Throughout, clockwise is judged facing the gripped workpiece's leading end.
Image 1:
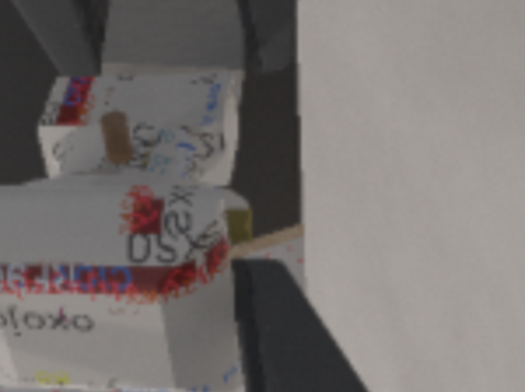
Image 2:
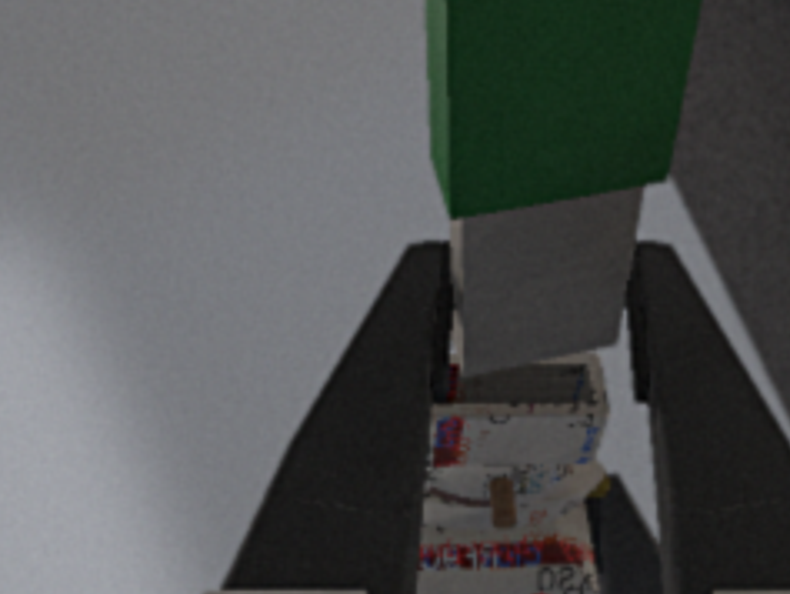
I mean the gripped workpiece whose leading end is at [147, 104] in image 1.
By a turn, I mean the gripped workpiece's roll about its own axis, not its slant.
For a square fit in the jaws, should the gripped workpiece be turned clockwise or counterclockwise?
counterclockwise
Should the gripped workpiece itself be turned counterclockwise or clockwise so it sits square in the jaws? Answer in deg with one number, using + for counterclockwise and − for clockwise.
9
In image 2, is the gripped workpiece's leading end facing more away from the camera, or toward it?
toward
